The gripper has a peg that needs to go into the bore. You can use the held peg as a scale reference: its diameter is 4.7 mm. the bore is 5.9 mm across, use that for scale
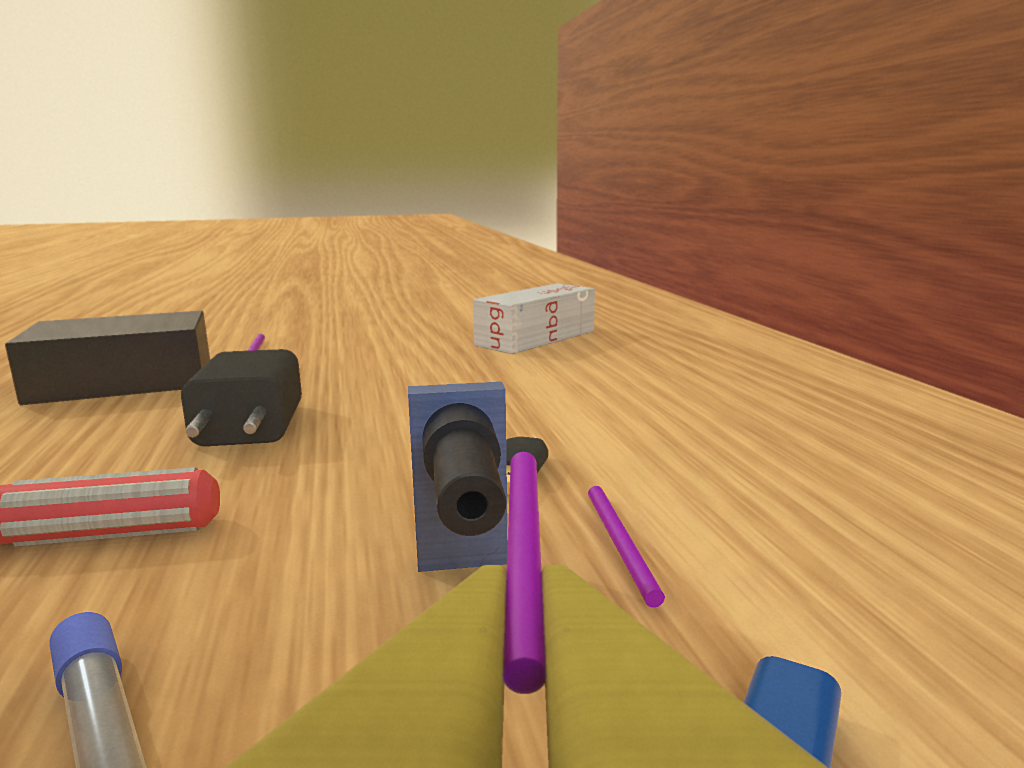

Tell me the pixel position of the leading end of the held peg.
(523, 463)
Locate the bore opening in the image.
(472, 505)
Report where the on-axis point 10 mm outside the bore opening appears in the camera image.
(477, 531)
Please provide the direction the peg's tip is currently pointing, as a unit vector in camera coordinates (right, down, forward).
[0.01, -0.30, 0.95]
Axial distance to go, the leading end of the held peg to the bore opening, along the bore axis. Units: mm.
4 mm
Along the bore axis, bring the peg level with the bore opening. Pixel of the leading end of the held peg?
(520, 455)
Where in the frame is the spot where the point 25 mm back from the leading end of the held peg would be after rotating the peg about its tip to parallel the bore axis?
(549, 529)
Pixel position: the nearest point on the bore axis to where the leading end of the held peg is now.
(474, 515)
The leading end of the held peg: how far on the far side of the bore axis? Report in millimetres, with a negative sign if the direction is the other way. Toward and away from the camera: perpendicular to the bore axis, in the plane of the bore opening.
-7
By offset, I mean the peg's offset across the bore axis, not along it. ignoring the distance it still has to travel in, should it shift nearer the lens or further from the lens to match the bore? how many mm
further from the lens, 7 mm
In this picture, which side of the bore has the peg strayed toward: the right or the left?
It has strayed toward the right.
